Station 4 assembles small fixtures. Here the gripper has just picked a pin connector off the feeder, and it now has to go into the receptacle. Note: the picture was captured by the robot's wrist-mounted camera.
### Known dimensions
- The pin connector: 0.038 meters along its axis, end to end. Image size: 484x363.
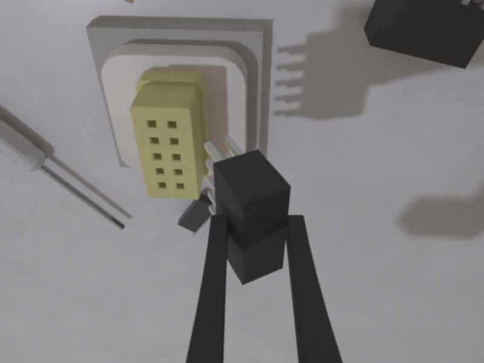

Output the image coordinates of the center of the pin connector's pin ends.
(218, 174)

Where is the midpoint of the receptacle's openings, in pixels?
(167, 157)

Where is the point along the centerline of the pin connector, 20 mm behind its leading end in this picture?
(241, 206)

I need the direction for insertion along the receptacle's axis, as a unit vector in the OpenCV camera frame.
[0.07, -0.66, 0.75]

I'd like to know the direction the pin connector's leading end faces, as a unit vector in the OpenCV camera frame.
[-0.45, -0.59, 0.67]

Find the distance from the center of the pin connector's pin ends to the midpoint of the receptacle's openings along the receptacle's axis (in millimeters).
9

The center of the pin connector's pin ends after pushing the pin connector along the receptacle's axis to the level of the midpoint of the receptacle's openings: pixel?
(221, 160)

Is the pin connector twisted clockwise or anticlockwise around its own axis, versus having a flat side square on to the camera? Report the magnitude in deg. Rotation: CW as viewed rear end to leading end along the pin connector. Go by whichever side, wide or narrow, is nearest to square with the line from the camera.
24° clockwise

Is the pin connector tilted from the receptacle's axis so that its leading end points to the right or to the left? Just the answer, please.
left

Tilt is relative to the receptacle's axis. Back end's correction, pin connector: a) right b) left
b

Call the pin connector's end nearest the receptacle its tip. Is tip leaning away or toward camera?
away

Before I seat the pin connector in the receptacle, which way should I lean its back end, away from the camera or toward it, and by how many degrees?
Away from the camera, by 9 degrees.
